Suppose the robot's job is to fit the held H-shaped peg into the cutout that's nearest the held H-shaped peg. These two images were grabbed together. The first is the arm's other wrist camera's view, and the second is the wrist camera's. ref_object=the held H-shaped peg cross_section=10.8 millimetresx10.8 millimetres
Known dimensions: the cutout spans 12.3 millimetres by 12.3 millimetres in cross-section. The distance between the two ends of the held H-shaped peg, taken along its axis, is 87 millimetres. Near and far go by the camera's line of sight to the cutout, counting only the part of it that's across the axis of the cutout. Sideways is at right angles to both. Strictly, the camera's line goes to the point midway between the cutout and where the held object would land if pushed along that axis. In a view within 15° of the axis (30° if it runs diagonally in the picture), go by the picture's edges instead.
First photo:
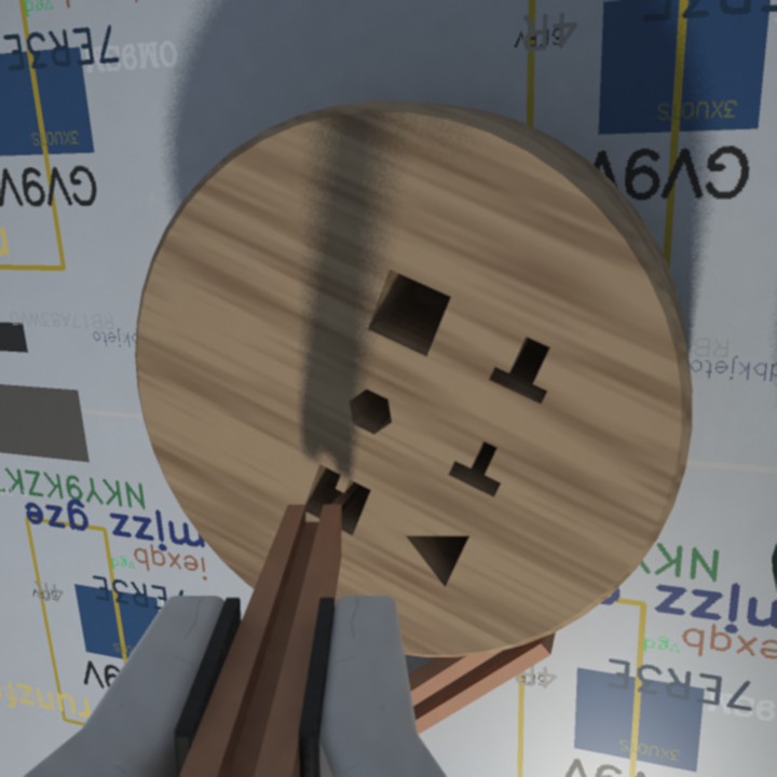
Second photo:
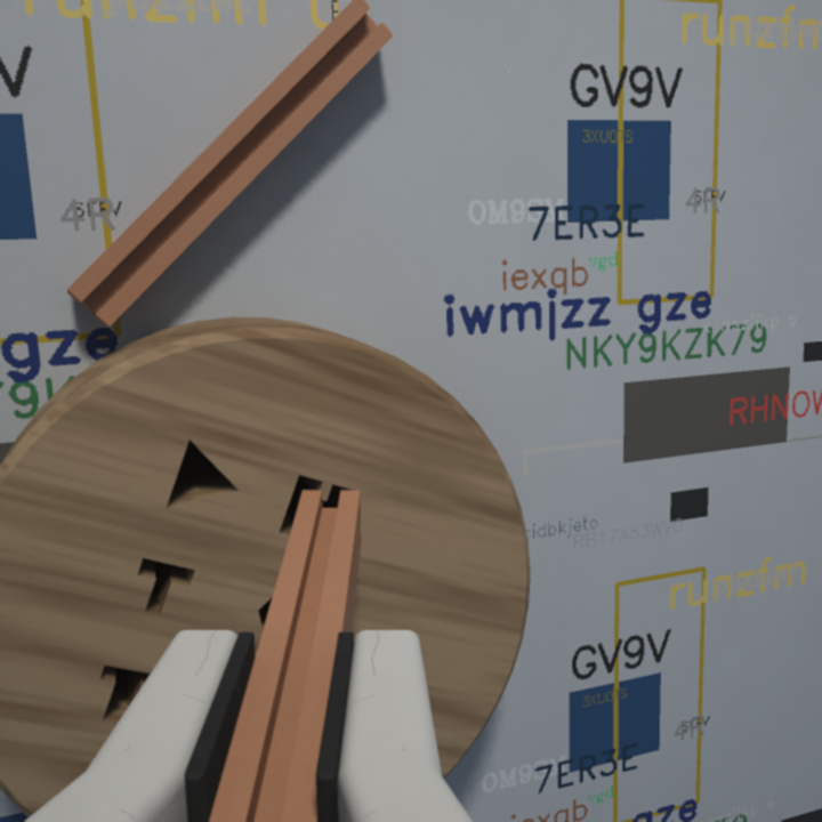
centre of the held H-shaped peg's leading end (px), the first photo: (315, 529)
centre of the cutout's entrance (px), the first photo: (336, 500)
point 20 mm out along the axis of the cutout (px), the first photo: (297, 544)
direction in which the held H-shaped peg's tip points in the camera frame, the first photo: [0.00, -0.15, 0.99]
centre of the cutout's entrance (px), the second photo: (317, 511)
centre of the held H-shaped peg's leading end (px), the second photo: (332, 515)
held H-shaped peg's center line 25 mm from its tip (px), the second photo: (319, 584)
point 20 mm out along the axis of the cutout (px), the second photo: (341, 542)
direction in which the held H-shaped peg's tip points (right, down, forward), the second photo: [0.00, -0.32, 0.95]
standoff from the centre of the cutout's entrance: 10 mm
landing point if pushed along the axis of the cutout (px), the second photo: (321, 501)
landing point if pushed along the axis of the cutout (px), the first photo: (333, 508)
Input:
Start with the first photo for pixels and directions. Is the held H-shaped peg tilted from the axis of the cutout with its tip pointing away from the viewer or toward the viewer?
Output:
away
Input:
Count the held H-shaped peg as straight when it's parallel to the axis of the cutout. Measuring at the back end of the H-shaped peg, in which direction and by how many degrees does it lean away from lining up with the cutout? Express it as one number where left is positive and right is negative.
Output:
-9°
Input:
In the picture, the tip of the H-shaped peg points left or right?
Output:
left
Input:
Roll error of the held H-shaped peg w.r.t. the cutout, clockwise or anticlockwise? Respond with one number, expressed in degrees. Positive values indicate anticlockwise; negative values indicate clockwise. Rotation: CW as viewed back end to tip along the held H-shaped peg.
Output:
+22
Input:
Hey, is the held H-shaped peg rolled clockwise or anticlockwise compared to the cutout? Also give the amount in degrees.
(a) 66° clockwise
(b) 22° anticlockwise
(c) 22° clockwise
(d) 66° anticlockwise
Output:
b
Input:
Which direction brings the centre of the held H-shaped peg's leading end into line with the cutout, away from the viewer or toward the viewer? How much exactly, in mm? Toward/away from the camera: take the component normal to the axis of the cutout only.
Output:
2 mm toward
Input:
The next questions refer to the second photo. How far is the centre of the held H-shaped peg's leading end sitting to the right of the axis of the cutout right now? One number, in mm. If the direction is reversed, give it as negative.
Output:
+1
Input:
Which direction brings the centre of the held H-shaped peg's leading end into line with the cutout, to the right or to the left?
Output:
left
